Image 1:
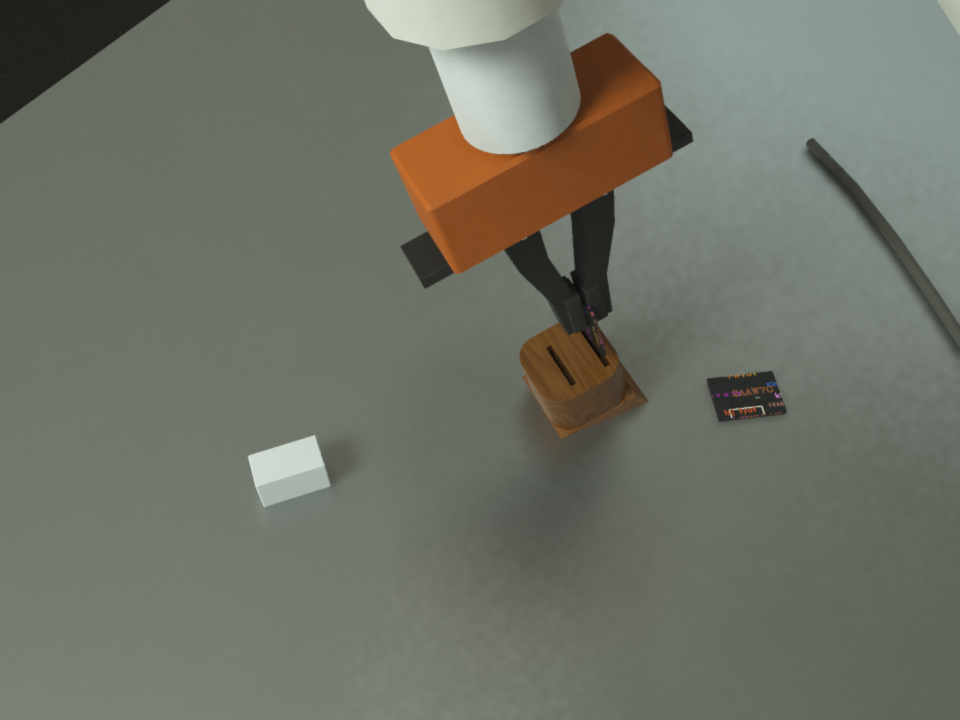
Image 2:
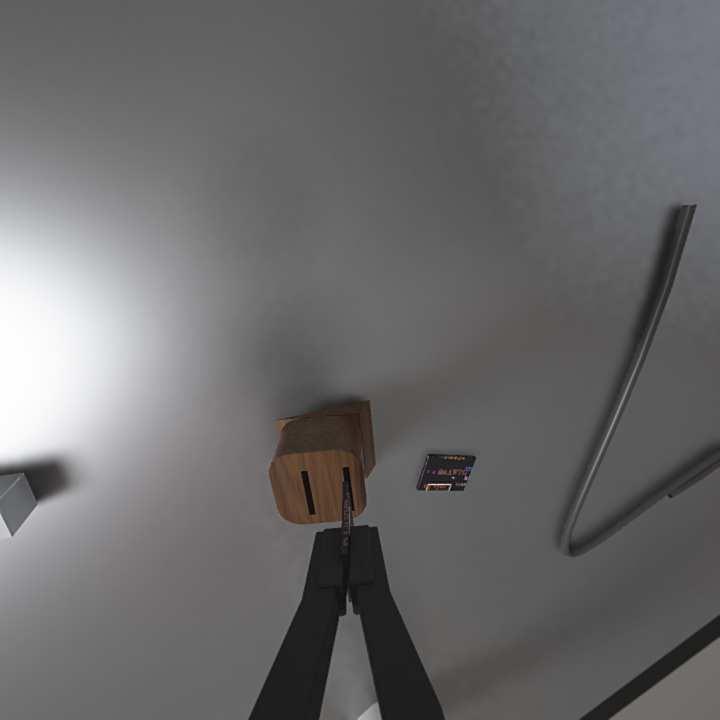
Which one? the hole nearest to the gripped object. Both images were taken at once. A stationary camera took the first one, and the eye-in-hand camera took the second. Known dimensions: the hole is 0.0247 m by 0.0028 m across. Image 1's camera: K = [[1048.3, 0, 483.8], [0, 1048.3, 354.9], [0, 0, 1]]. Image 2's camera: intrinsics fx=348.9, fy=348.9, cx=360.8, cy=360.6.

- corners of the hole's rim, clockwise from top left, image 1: (578, 329), (583, 326), (610, 364), (604, 367)
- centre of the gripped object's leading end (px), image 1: (591, 337)
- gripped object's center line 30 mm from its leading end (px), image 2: (348, 573)
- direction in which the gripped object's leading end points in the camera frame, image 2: [-0.03, -0.40, 0.92]
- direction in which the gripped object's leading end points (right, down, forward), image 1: [0.24, 0.53, 0.81]
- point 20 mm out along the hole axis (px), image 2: (348, 528)
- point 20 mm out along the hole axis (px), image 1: (587, 322)
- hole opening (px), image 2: (348, 489)
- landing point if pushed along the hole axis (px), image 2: (348, 489)
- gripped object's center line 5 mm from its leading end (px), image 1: (589, 331)
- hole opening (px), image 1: (594, 346)
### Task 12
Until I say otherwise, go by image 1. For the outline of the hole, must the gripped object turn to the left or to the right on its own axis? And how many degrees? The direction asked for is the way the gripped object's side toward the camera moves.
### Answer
0 degrees
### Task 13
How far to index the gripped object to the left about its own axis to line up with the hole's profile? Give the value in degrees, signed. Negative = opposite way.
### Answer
0
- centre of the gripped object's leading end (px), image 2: (348, 503)
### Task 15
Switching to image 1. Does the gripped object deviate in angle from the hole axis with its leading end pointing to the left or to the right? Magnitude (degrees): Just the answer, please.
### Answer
0 degrees
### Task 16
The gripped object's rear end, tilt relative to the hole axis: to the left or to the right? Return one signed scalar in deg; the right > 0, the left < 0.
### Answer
0
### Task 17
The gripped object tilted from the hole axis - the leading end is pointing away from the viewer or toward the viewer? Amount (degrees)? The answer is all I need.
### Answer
0 degrees
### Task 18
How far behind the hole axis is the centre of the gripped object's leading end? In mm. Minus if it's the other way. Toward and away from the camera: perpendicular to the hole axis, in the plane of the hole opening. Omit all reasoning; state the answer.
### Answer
0
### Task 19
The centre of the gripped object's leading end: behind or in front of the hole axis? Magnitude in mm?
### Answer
0 mm
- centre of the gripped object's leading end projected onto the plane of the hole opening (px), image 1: (594, 347)
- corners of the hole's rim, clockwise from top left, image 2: (342, 467), (349, 466), (354, 510), (348, 511)
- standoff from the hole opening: 8 mm
